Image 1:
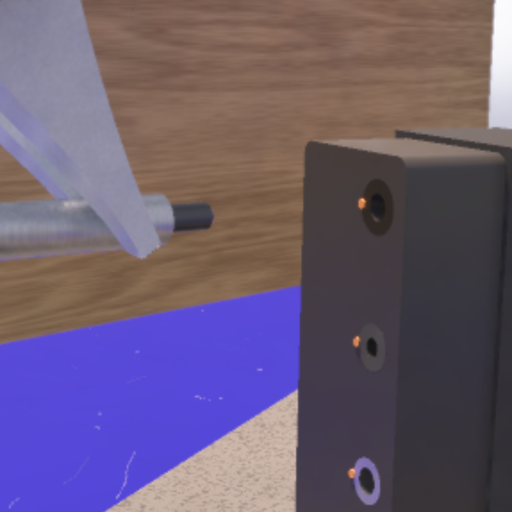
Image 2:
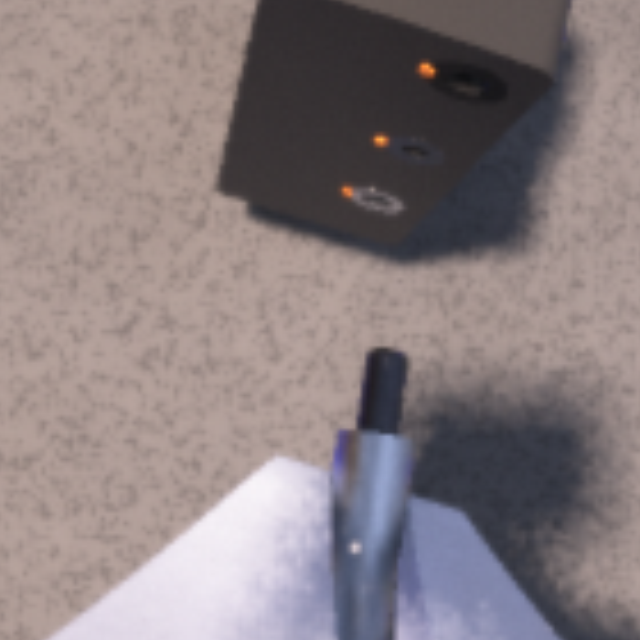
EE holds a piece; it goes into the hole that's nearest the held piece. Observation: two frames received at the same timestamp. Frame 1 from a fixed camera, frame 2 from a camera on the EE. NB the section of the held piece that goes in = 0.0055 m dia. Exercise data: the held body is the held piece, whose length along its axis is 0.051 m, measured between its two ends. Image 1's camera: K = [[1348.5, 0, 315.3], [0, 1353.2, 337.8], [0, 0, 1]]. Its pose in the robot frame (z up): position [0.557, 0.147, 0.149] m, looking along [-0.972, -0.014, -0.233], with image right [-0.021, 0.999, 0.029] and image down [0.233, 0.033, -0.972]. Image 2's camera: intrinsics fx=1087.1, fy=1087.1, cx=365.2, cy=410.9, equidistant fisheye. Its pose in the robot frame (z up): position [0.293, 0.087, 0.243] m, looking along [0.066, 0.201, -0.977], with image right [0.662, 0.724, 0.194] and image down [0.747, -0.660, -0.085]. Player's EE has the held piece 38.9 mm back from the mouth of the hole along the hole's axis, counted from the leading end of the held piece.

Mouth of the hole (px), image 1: [377, 207]
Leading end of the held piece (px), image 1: [208, 215]
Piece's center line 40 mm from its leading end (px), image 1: [18, 230]
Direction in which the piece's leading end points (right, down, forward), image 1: [0.79, -0.12, 0.61]
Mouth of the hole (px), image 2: [466, 83]
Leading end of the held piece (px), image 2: [388, 350]
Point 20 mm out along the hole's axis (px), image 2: [431, 216]
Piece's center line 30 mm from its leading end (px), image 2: [355, 587]
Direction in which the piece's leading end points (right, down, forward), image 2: [0.14, -0.98, 0.12]
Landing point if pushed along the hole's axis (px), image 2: [459, 80]
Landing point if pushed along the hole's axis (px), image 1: [375, 206]
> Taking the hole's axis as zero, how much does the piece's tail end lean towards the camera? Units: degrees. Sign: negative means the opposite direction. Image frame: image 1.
6.6
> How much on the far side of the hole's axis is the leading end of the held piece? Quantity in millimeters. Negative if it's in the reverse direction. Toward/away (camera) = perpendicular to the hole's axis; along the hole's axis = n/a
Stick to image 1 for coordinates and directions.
1.0
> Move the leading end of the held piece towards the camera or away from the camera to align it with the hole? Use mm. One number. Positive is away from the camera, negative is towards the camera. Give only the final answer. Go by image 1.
-1.0
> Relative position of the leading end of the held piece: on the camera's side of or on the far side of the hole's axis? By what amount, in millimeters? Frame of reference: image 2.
Camera's side, 0.3 mm
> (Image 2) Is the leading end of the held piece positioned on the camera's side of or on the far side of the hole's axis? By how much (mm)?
Camera's side, 0.3 mm
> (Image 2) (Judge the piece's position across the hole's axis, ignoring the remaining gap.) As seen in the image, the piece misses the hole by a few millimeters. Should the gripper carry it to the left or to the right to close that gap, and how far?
To the right, 1.0 mm
